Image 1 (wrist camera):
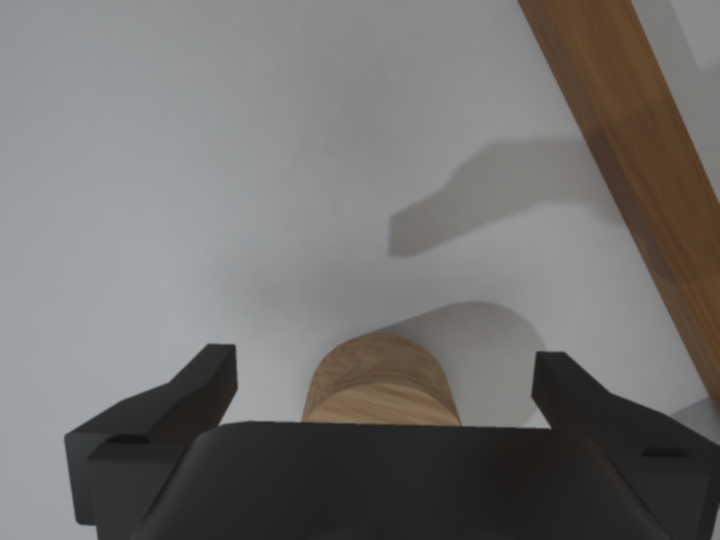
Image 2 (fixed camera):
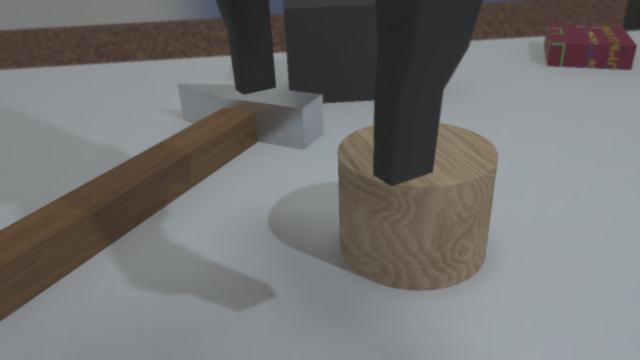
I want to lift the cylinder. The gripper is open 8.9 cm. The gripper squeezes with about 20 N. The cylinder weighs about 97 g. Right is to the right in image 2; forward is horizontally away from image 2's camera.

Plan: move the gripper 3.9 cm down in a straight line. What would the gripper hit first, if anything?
Nothing
